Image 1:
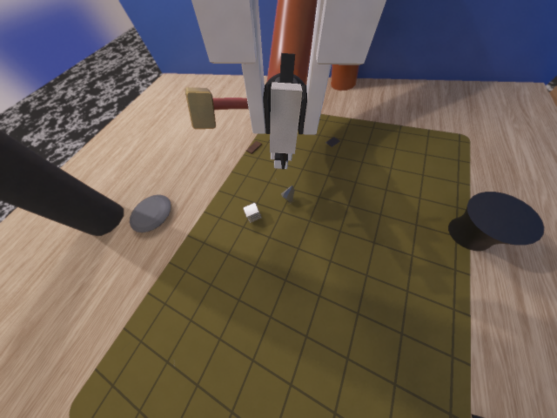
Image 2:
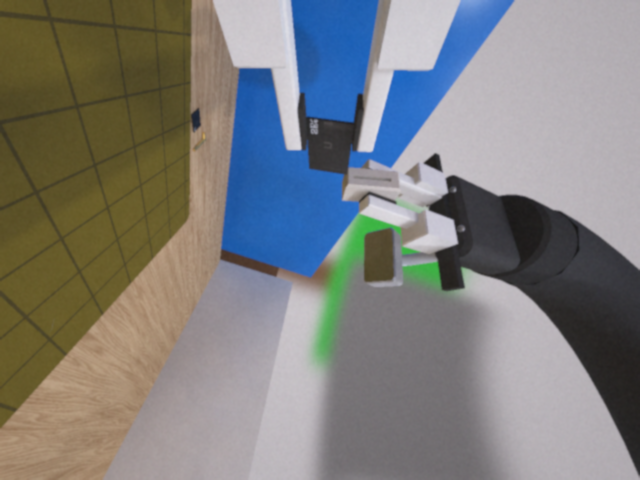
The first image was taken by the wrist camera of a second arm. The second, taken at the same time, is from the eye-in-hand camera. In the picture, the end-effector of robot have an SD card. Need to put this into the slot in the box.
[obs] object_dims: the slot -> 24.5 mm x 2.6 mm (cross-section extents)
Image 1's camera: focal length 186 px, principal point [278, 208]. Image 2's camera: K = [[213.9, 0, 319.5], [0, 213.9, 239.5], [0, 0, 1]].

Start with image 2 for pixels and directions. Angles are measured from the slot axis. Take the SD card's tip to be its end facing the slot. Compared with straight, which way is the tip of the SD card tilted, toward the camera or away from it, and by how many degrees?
Toward the camera, 4.6°
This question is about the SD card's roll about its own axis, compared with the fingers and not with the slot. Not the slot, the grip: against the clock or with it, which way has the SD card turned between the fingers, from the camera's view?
with
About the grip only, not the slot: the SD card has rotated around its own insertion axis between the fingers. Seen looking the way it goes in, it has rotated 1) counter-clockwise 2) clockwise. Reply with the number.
2
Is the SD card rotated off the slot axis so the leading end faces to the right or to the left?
right
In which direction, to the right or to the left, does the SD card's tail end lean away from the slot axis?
left
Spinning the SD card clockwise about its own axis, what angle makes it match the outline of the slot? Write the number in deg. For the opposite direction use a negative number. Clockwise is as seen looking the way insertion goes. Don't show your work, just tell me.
-10.5
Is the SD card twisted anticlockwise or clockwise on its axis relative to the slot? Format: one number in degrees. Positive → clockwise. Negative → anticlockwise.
+10.5
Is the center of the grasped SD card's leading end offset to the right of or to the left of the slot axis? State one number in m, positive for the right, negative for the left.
-0.0280
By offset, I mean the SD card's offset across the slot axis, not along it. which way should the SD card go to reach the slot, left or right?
right
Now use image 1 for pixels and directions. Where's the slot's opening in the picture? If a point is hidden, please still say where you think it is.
[283, 116]
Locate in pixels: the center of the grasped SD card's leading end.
[281, 155]
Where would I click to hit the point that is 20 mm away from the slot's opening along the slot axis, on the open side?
[283, 106]
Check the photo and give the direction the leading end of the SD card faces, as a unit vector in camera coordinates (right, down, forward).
[-0.11, 0.64, -0.76]
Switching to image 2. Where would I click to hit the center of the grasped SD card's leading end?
[328, 170]
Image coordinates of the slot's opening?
[372, 178]
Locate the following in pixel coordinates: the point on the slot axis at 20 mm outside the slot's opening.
[383, 154]
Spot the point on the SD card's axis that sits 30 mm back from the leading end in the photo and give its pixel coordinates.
[329, 124]
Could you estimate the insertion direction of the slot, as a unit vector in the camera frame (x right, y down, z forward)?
[-0.07, 0.40, 0.91]
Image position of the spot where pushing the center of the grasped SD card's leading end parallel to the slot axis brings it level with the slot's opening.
[327, 173]
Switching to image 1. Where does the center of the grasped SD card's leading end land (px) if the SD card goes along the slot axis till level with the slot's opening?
[281, 156]
